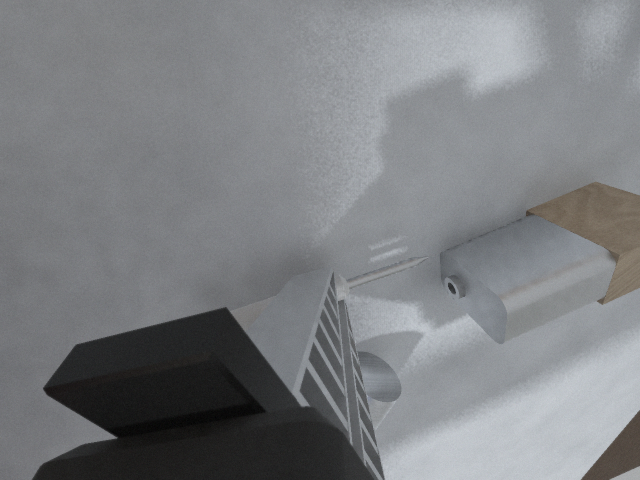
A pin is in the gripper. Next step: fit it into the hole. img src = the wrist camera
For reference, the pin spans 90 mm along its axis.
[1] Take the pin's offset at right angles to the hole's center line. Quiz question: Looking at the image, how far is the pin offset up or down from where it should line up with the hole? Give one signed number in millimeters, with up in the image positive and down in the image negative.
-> +14.6 mm
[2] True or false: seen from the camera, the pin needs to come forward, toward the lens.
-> False
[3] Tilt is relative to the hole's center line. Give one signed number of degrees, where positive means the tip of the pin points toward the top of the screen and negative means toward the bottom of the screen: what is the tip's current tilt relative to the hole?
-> -3
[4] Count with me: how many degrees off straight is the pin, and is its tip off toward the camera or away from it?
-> 3 degrees, away from the camera.
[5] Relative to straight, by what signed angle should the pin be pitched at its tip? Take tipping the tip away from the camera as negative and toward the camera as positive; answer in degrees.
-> +3°
